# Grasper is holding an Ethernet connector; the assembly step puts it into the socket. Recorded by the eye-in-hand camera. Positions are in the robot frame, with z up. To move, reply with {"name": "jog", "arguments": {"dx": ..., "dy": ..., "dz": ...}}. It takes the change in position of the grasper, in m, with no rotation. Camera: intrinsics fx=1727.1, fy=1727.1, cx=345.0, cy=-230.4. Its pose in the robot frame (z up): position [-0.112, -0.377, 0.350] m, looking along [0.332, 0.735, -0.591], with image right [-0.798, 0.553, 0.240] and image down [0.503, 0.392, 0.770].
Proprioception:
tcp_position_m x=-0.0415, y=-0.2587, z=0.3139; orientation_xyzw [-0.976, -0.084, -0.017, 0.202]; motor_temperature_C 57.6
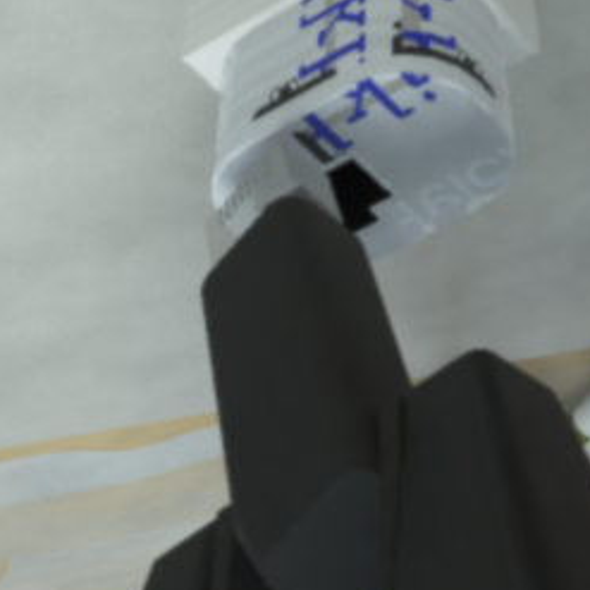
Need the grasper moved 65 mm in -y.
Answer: {"name": "jog", "arguments": {"dx": 0.0000, "dy": -0.0650, "dz": 0.0000}}
